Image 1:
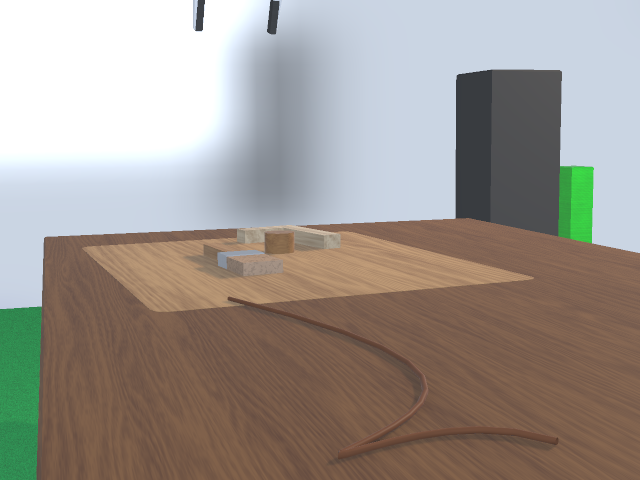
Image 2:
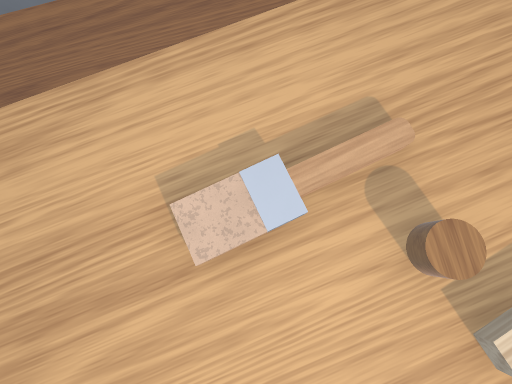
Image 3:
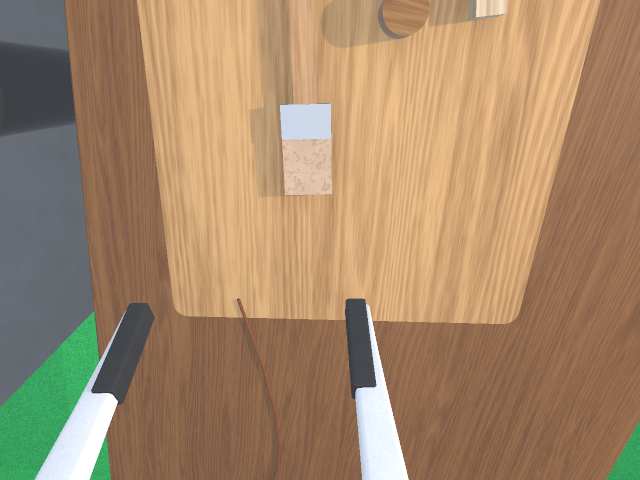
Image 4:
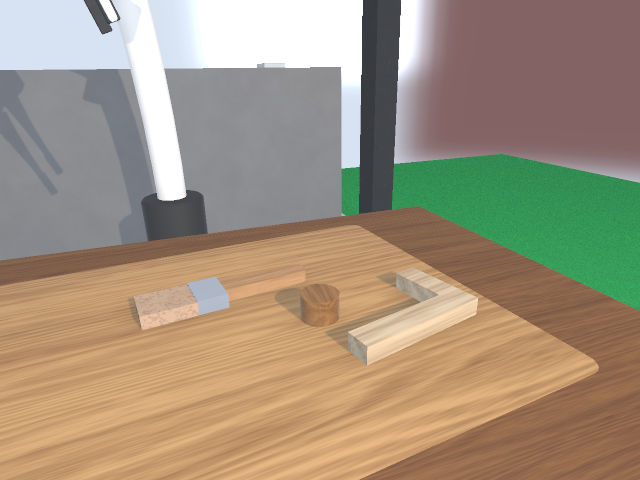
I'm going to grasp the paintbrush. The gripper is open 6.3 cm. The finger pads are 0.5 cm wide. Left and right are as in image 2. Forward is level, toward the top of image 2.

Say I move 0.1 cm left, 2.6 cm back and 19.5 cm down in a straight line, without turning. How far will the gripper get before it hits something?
All the way
